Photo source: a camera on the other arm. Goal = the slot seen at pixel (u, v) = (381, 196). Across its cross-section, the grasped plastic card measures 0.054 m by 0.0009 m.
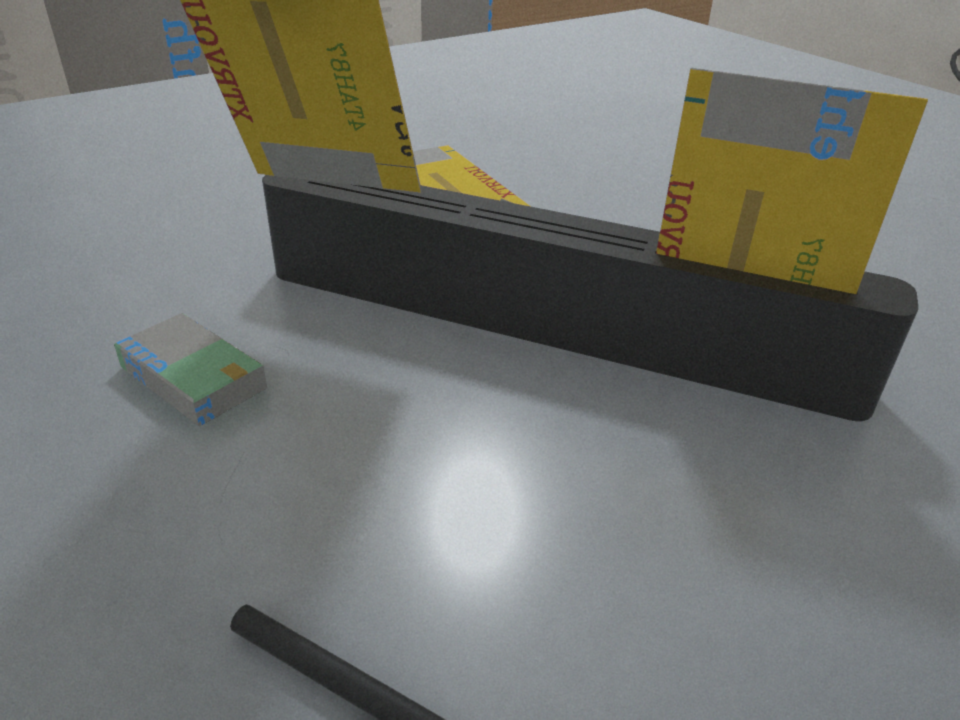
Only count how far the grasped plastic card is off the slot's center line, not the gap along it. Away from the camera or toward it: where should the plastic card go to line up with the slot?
Away from it

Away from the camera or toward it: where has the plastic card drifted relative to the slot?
Toward it

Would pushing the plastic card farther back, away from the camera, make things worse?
No

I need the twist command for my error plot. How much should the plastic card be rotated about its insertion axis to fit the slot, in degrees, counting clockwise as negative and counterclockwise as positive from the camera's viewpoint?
-6°

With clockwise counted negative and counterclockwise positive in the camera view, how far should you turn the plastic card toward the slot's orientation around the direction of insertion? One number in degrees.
-6°

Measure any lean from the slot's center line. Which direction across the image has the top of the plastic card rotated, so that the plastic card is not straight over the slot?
Left

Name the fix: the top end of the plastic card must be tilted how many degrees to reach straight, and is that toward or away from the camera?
17 degrees away from the camera

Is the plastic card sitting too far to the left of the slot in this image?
Yes
